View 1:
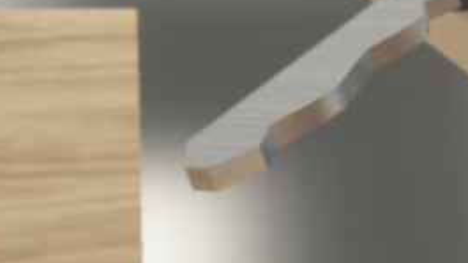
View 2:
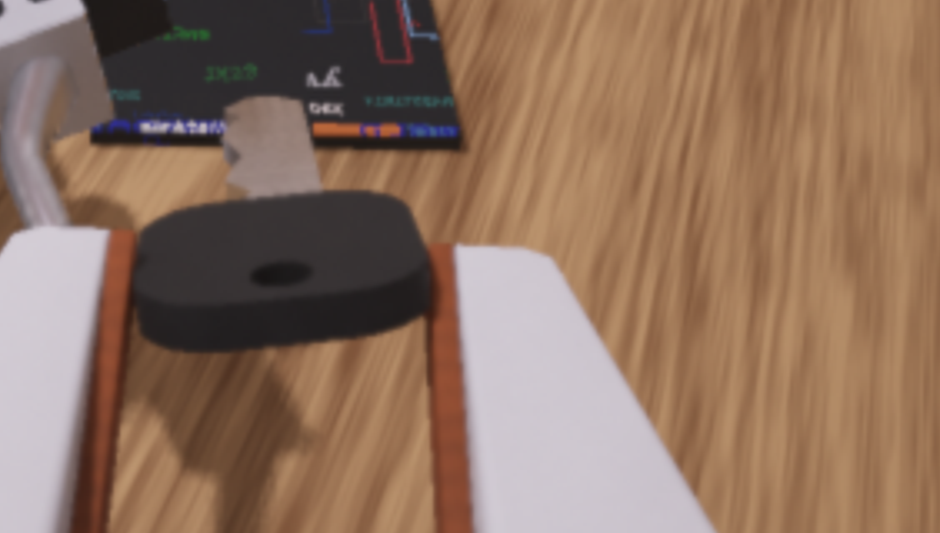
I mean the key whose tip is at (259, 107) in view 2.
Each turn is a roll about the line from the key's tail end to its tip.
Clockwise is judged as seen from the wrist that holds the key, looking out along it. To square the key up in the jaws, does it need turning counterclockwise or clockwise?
Clockwise
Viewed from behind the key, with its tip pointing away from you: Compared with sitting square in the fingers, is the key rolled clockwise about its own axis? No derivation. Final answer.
No
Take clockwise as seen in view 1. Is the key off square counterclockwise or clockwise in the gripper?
Clockwise
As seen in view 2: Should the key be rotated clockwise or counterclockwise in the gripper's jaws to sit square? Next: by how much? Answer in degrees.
7° clockwise
